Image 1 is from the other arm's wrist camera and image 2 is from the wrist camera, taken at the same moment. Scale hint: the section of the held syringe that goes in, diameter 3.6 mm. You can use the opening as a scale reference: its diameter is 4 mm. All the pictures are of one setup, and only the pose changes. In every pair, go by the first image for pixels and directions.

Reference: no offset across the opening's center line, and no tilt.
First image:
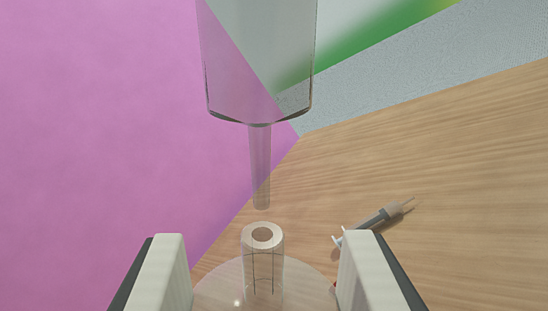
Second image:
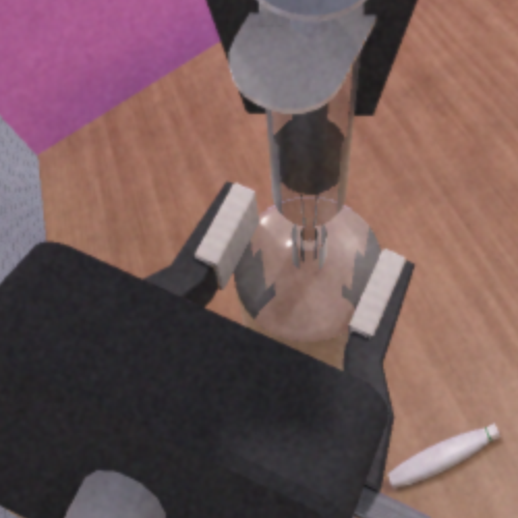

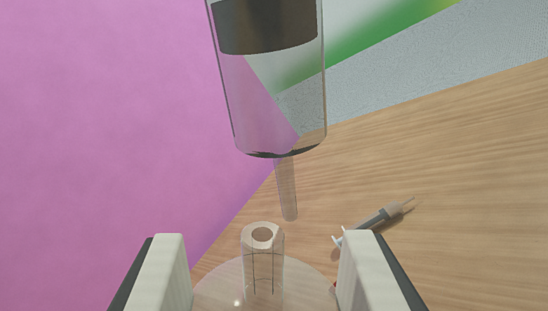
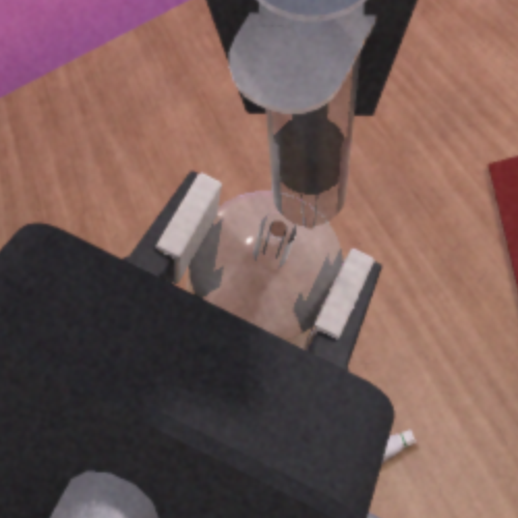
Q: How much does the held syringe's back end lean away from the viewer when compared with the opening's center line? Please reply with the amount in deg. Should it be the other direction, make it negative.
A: -4
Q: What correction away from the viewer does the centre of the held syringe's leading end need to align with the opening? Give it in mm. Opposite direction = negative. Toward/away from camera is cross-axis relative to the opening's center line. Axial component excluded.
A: -4.6
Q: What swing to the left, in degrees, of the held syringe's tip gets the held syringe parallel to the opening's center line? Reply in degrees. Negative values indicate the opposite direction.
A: 7
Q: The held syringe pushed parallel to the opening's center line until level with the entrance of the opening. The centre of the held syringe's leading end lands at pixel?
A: (290, 218)

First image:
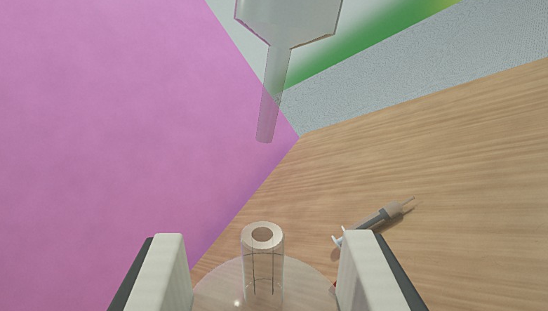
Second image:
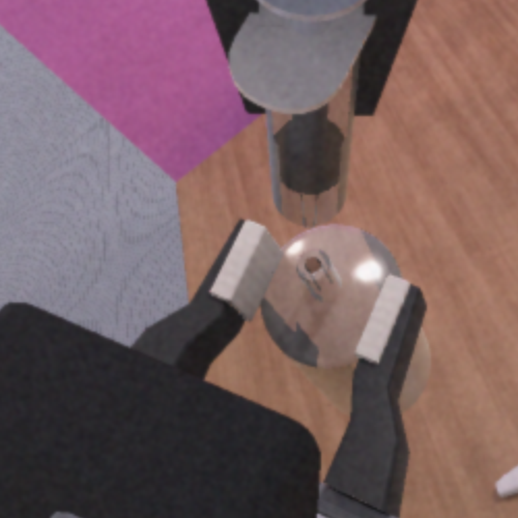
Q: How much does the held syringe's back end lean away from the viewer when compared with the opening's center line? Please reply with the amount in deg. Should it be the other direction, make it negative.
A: 5
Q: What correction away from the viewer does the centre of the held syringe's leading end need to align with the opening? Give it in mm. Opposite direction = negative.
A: -4.7
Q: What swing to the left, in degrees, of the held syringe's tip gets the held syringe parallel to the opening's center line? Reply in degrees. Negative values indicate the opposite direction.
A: -11
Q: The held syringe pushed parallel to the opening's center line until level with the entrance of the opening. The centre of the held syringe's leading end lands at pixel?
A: (265, 217)
